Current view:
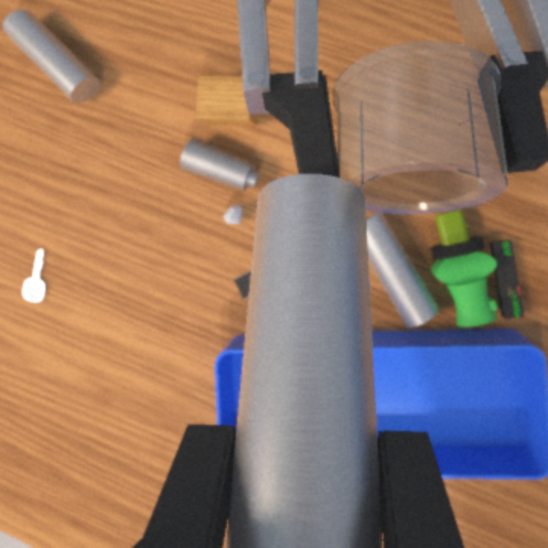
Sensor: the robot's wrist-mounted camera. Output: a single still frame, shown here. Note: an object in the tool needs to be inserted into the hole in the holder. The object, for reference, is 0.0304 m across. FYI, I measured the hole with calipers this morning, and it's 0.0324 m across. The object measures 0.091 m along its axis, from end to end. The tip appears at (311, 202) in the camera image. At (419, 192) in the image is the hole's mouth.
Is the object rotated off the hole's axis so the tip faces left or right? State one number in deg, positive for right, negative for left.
-1

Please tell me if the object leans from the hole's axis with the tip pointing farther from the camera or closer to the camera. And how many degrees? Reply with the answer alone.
farther, 11°

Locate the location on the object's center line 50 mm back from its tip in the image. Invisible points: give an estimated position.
(307, 397)

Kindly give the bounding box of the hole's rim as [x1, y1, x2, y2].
[361, 172, 480, 208]

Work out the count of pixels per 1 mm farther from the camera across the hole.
1.2

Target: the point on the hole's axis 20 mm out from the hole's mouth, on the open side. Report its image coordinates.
(423, 263)

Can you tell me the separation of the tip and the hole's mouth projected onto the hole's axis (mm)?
3.2 mm

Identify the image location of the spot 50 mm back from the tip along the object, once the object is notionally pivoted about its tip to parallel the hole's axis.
(307, 396)

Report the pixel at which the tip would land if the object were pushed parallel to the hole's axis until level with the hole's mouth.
(311, 191)

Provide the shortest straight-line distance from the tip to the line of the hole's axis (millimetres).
30.4 mm
